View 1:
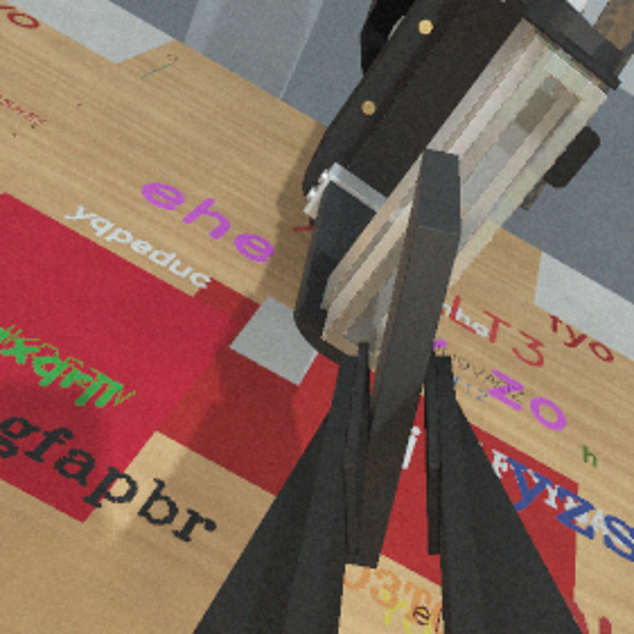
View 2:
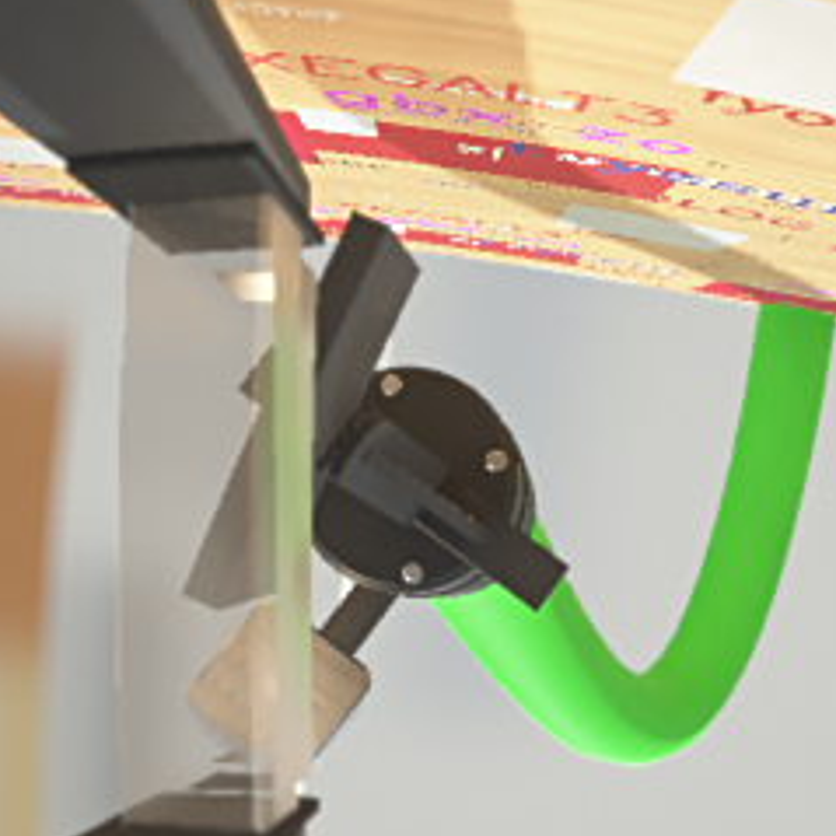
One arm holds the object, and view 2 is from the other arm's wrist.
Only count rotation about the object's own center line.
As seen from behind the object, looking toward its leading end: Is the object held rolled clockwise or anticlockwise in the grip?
Clockwise
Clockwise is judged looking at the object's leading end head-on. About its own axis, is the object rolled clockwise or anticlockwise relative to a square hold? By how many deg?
Anticlockwise, 12 deg
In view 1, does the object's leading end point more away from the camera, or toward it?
Away
